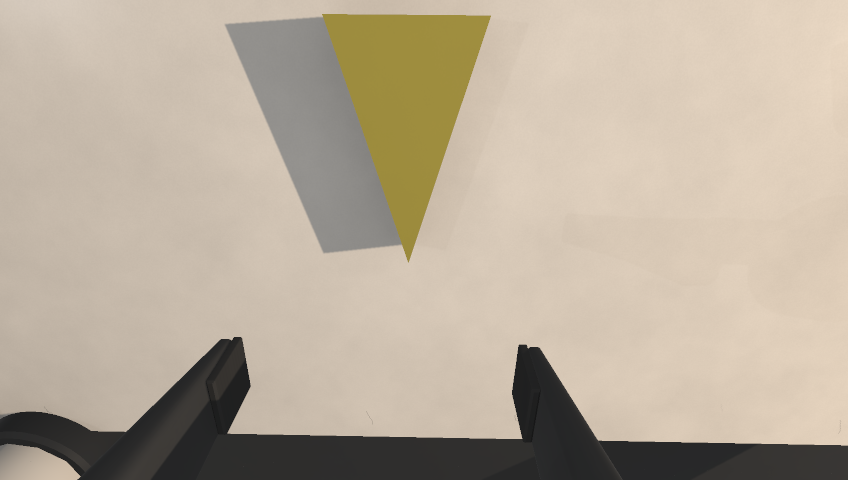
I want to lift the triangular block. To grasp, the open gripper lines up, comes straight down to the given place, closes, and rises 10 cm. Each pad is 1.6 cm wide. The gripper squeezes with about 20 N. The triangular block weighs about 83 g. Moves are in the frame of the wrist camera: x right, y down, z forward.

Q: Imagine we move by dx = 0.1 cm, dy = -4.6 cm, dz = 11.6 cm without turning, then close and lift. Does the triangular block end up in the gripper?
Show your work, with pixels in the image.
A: Open fingertips: (338, 210) and (470, 214)
Their height above the table: 1.4 cm
Way in: clear.
The fingers overlap it by 1.0 cm from their tips.
Width at the pads: 1.8 cm
Once gripped, the pads press on it about 15° from head-on.
Weight: about 83 g
Center of mass: (408, 107), 5.2 cm horizontally from the middle of where it's gripped
The pads can hold that.
Answer: Yes.
